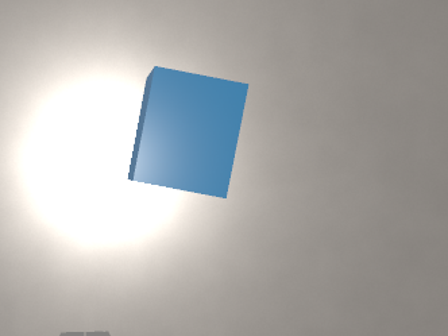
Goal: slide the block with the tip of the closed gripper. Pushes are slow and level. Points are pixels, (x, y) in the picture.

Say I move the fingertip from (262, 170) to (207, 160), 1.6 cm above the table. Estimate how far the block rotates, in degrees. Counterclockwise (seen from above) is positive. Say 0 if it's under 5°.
-16
